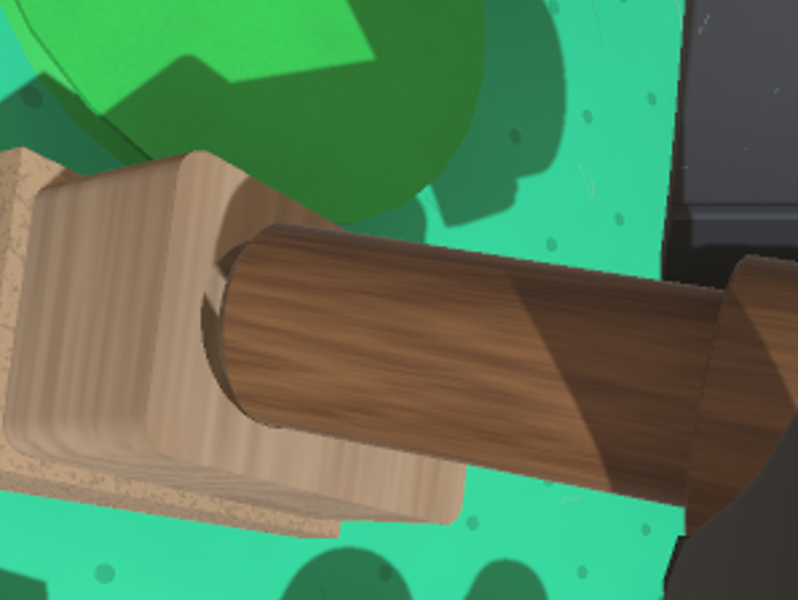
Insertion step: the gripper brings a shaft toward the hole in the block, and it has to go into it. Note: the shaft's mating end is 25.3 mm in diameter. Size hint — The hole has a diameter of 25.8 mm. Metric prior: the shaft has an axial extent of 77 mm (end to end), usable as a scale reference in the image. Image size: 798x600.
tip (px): (267, 324)
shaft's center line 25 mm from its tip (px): (449, 356)
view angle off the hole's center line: 43°
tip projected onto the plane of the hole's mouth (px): (220, 328)
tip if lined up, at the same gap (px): (323, 331)
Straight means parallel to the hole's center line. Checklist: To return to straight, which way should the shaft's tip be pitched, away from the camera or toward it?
The tip should be pitched 15° away from the camera.
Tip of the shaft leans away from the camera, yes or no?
No
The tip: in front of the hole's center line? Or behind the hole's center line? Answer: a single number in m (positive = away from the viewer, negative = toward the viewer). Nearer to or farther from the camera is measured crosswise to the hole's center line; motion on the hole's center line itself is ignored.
-0.0096
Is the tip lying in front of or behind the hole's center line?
in front
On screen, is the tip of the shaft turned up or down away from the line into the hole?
up
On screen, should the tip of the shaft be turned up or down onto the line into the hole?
down
